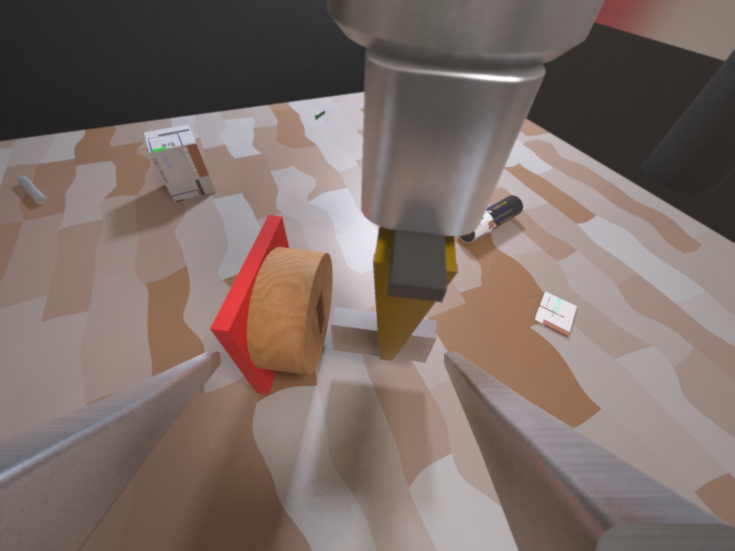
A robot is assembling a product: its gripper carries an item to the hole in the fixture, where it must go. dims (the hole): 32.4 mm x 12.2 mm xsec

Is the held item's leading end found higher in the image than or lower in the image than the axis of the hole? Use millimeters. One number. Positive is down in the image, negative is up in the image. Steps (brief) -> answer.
Tip at (333, 329), hole at (321, 313)
Gap along the axis ≈ 8.2 mm
Pushed straight in, it lands at (320, 327)
Its miss has a component of 14.1 px down in the image
Scale that way ≈ 1.71 px/mm
Offset = 14.1 / 1.71 = 8.2 mm
Answer: 8.2
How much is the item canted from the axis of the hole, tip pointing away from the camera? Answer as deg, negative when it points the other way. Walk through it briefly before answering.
If it were straight, the item would be seen about 82° from end-on
It's seen about 82° from end-on
Its back end leans 82 - 82 = 0°
Answer: 0
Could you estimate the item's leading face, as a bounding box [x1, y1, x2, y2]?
[330, 307, 336, 350]
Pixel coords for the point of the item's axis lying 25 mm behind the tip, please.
(375, 335)
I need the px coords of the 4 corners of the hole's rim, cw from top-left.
(321, 289), (325, 319), (321, 336), (316, 307)
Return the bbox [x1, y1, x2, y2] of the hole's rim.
[316, 289, 325, 336]
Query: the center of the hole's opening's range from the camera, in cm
18.3 cm
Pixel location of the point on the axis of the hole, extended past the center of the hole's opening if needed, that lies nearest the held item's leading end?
(335, 315)
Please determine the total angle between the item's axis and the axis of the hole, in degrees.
0 degrees
